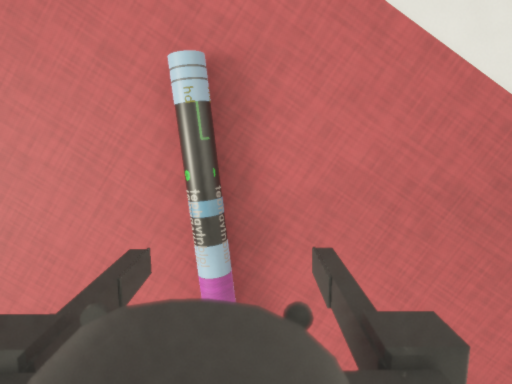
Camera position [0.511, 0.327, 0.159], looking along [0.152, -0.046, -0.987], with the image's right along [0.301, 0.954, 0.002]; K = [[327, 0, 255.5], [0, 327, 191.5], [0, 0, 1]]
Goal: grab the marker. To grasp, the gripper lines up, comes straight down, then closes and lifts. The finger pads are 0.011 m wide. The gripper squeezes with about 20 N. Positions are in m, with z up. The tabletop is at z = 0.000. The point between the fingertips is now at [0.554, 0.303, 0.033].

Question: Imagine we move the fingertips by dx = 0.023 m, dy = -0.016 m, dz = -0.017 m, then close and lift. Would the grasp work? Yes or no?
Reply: No
